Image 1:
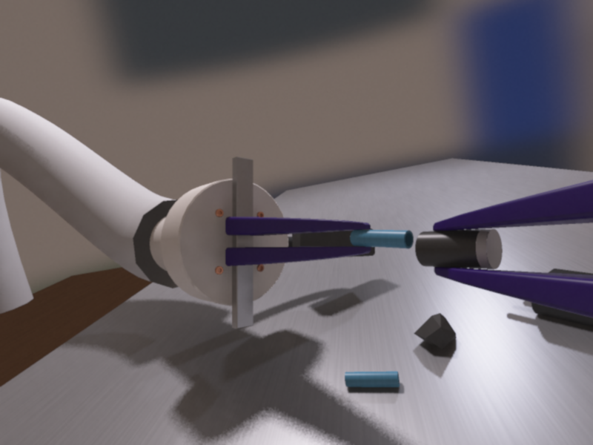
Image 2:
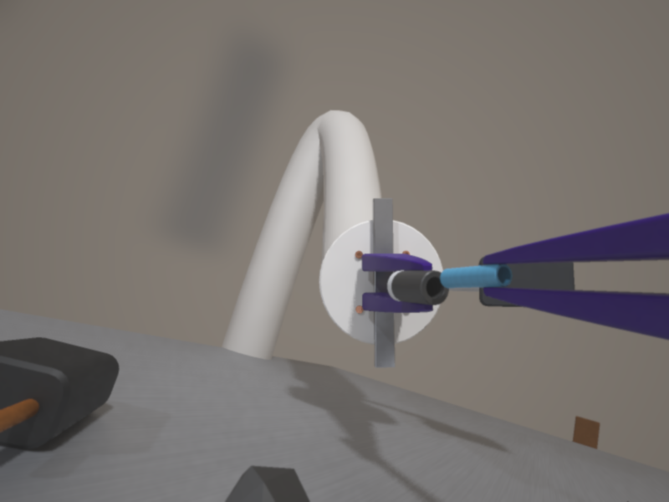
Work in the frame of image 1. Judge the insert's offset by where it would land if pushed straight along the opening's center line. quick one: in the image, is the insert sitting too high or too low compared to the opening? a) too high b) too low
a
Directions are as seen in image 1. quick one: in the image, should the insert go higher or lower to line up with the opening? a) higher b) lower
b
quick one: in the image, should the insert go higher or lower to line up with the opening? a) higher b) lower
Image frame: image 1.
b
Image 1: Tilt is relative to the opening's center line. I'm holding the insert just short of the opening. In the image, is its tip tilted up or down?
Down
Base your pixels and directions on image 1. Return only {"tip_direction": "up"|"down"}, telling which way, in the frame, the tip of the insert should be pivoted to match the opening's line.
{"tip_direction": "up"}
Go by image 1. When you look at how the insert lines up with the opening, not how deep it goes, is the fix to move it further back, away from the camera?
Yes
